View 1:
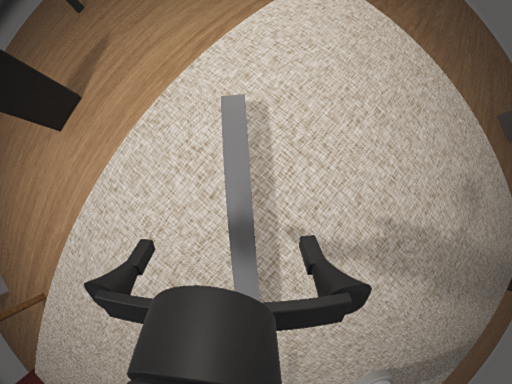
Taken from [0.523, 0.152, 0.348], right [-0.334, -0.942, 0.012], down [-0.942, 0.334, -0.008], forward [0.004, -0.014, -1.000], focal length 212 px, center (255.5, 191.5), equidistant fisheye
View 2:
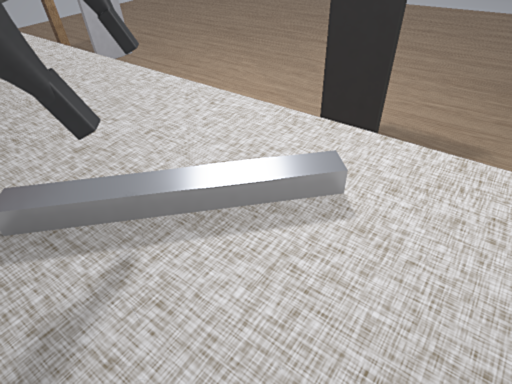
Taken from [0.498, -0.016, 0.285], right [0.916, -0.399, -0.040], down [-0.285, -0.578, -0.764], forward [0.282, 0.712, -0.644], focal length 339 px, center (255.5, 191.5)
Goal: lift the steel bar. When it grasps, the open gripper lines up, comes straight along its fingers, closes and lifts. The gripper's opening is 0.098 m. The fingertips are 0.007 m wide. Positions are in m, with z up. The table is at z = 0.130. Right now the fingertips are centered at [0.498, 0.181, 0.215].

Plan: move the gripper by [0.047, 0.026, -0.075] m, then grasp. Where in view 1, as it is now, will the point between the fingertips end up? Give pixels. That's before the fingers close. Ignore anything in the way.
[193, 190]

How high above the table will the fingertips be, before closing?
0.010 m

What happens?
A finger hits the steel bar on the way in.

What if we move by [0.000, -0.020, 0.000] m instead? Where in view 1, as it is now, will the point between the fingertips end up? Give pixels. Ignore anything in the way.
[252, 235]

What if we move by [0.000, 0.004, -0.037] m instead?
[224, 236]

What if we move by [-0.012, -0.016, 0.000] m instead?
[253, 254]

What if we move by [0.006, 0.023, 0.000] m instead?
[187, 247]
